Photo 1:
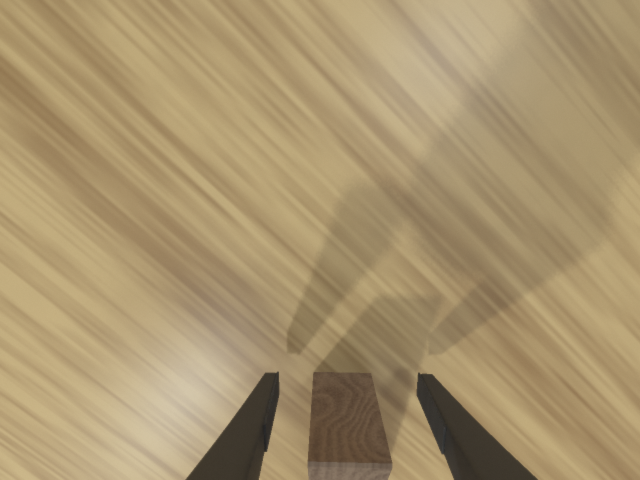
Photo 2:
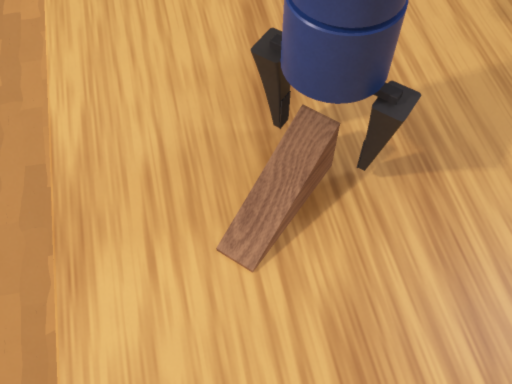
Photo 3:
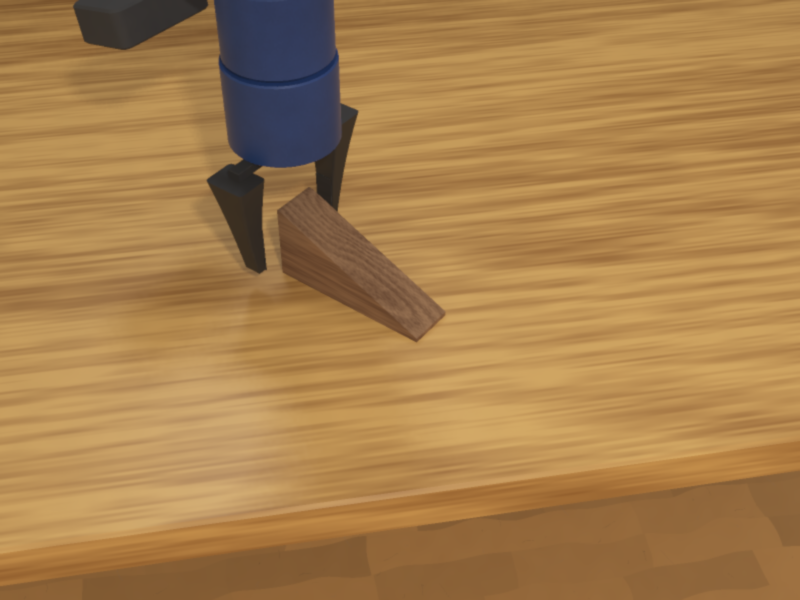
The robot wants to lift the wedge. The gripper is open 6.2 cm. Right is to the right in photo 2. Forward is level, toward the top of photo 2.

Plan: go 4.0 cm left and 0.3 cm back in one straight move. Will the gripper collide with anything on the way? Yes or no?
Yes
